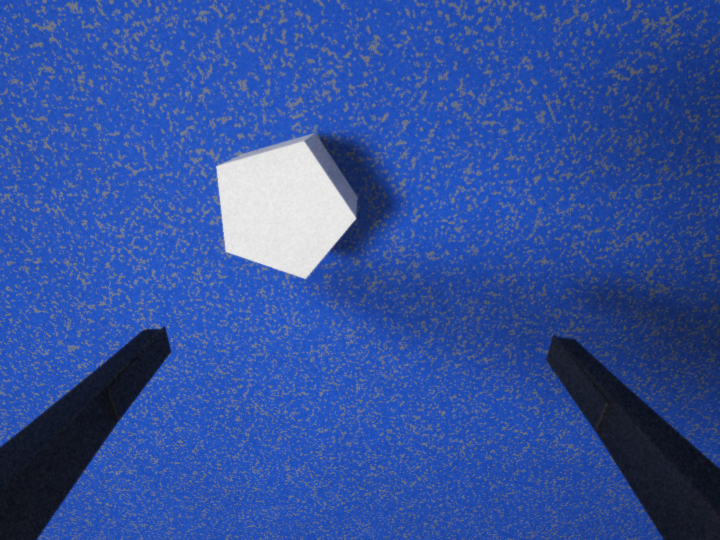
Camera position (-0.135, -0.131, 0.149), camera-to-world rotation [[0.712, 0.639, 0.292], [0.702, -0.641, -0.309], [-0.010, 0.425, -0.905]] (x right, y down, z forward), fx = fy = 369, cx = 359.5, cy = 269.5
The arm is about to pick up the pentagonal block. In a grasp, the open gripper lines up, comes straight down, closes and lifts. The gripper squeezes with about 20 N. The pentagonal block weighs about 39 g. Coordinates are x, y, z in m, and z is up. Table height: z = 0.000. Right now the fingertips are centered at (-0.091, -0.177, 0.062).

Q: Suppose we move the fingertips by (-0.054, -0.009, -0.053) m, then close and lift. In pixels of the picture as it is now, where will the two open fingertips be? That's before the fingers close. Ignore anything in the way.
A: (100, 189) and (385, 195)

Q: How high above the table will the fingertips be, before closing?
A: 0.009 m

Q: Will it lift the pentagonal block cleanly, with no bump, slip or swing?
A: Yes.

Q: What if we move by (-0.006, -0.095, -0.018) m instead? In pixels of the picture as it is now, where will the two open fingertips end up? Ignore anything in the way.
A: (48, 441) and (317, 447)

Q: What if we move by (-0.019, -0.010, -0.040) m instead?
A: (161, 264) and (449, 270)

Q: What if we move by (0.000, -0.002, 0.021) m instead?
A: (120, 397) and (582, 408)

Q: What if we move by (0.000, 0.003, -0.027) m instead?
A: (210, 287) and (522, 294)

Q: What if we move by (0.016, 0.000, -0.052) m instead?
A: (259, 288) and (514, 294)

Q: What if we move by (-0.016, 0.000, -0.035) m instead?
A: (175, 254) and (479, 261)

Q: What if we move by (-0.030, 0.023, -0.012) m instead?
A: (139, 199) and (540, 208)

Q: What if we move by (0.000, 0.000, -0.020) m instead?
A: (197, 303) and (521, 310)
